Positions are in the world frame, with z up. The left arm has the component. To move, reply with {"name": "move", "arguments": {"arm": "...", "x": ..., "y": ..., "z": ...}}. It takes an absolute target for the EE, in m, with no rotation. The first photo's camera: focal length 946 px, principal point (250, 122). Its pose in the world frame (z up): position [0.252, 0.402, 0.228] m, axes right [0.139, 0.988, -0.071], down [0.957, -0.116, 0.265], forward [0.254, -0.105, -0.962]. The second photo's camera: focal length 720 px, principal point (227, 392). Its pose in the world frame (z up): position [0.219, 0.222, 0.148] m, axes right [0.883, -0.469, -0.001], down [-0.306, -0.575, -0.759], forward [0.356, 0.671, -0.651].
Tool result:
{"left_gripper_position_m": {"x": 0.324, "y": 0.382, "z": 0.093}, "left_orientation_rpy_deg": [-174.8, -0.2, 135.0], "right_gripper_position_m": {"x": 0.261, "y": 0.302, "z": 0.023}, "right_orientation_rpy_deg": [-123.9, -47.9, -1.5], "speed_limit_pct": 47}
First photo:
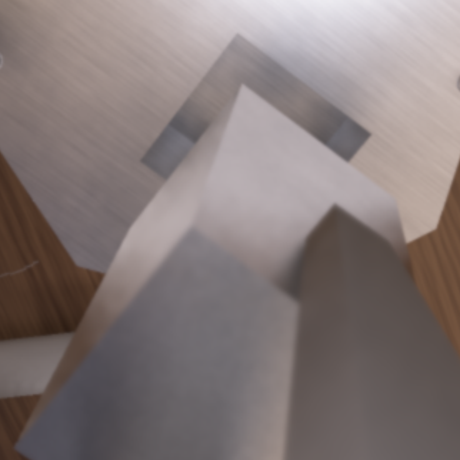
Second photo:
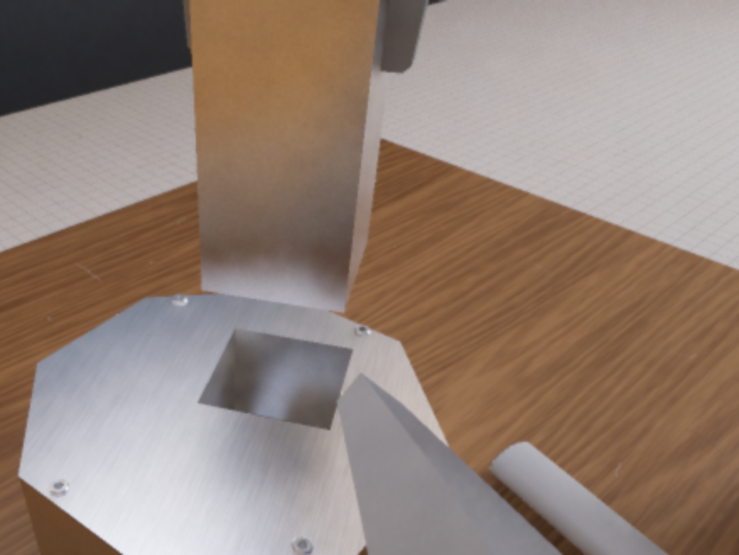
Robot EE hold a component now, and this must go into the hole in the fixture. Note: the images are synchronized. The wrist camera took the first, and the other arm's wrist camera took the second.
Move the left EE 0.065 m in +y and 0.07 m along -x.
{"name": "move", "arguments": {"arm": "left", "x": 0.254, "y": 0.447, "z": 0.093}}
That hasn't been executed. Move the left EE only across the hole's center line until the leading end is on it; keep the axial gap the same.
{"name": "move", "arguments": {"arm": "left", "x": 0.320, "y": 0.378, "z": 0.093}}
